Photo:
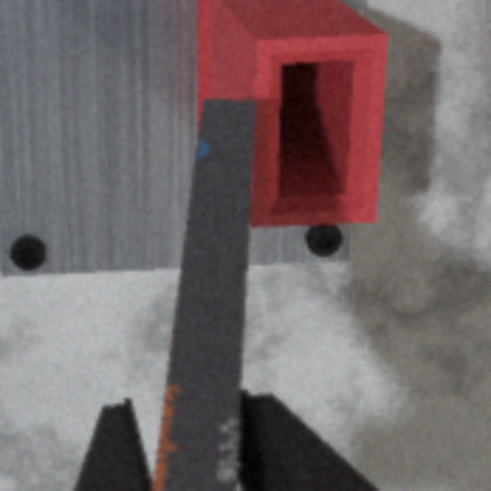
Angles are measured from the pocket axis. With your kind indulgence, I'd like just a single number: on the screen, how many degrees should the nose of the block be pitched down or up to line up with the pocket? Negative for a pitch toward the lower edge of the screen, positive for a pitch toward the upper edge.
-14°
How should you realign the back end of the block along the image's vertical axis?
Tilt it up
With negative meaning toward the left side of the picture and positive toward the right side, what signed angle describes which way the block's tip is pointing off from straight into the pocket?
+11°
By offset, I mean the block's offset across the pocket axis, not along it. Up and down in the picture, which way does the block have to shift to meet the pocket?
Up
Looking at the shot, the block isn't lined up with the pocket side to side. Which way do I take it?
Right
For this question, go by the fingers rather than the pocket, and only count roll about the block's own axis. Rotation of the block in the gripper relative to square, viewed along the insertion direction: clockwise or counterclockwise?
Counterclockwise
